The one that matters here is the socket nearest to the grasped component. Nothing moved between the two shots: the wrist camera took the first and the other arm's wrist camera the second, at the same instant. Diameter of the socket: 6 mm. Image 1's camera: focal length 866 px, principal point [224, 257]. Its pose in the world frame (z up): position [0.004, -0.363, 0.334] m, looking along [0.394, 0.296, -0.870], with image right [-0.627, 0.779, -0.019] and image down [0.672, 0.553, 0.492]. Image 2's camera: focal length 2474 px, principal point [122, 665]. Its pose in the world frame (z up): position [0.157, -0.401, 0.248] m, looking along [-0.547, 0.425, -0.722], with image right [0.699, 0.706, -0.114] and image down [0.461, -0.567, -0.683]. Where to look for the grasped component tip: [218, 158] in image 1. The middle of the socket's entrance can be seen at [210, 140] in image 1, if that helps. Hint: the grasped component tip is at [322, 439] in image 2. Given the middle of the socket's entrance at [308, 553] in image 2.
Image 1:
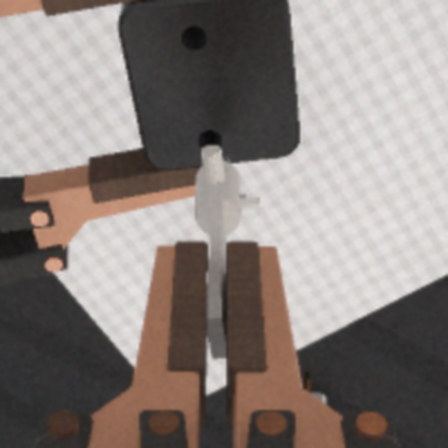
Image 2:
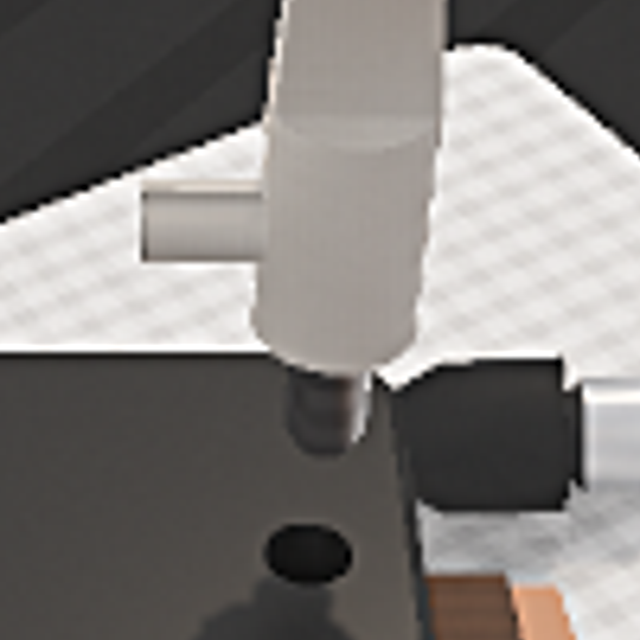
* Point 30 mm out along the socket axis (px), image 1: [209, 207]
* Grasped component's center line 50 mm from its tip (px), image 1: [217, 289]
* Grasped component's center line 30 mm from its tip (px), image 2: [361, 35]
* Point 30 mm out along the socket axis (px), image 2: [343, 177]
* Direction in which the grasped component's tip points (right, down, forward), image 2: [-0.01, 0.69, 0.72]
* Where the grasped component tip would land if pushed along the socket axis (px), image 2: [313, 532]
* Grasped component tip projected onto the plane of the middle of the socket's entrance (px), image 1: [218, 141]
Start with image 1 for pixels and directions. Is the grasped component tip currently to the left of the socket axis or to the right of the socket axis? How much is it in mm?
Right, 2.1 mm
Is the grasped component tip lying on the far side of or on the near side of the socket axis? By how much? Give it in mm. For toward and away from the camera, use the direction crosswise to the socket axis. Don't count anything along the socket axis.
Far side, 0.2 mm
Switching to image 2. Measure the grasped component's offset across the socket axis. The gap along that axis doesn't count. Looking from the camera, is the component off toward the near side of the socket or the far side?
Far side
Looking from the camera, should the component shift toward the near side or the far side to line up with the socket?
Near side
